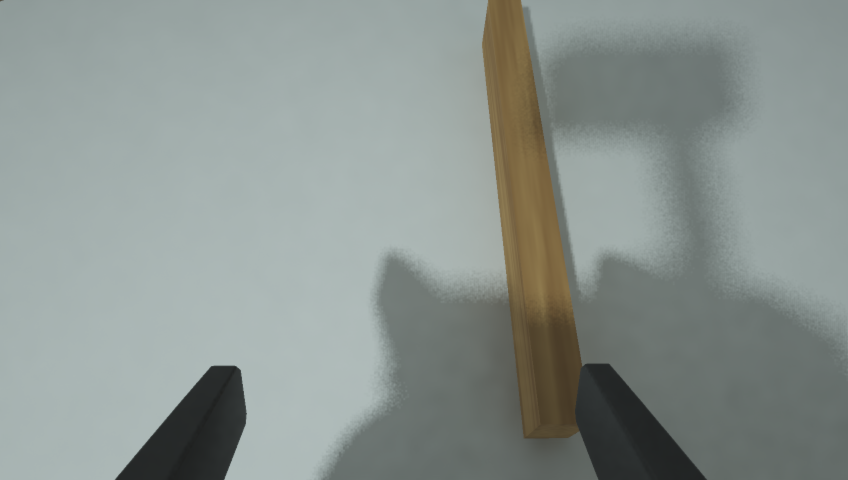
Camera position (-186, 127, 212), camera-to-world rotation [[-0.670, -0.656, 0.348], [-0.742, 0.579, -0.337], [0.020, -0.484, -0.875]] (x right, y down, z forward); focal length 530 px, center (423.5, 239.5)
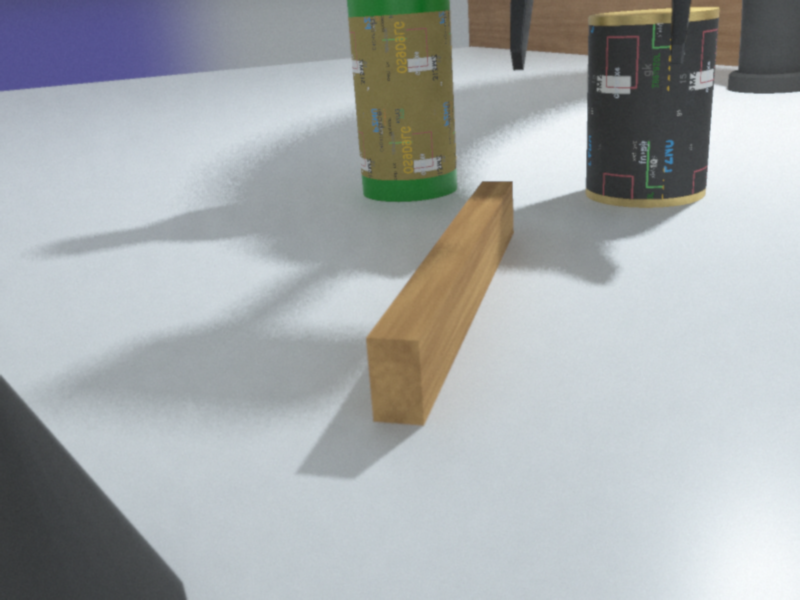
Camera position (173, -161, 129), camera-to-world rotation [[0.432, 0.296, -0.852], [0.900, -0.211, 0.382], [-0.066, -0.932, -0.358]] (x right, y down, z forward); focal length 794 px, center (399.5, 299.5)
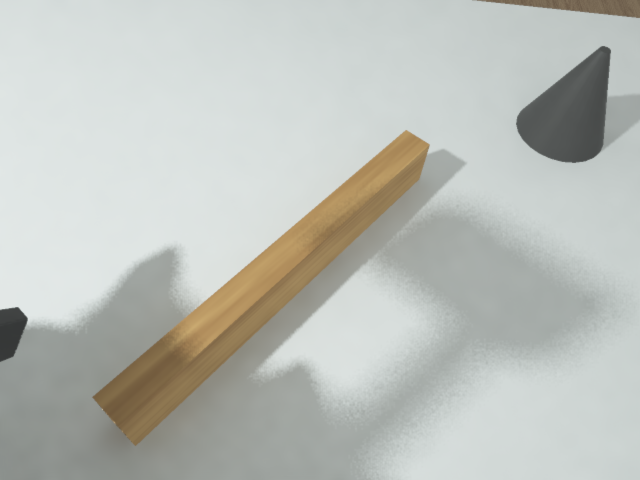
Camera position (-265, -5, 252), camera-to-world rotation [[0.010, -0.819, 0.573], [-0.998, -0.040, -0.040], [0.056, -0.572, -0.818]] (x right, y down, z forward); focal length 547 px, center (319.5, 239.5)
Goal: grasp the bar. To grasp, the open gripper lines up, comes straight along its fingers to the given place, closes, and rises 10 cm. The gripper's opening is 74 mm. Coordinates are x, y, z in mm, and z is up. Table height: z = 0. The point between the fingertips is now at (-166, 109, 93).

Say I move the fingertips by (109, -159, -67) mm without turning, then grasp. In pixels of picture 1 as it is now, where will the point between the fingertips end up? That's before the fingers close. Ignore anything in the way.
(505, 47)

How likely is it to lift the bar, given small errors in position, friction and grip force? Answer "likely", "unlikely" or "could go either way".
likely
